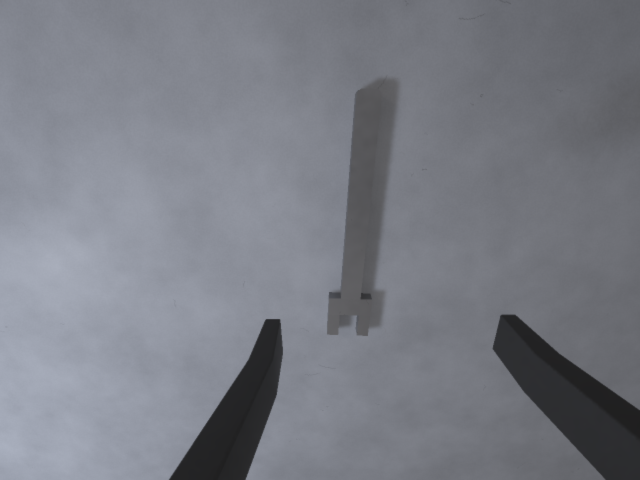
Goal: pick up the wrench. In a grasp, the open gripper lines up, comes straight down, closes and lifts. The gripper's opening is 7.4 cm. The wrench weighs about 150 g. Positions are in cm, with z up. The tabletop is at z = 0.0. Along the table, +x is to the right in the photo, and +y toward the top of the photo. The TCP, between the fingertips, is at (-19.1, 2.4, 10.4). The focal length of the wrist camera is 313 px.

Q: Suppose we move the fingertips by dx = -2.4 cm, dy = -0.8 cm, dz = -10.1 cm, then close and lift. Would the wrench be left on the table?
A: No.

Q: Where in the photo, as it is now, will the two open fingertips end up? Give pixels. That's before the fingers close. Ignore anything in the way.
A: (262, 242) and (375, 240)

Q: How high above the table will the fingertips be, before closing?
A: 0.3 cm

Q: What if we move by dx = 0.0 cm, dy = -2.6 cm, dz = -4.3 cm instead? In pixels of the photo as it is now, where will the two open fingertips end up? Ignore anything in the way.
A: (293, 320) and (440, 317)

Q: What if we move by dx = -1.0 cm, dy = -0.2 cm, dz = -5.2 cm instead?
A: (272, 270) and (420, 267)
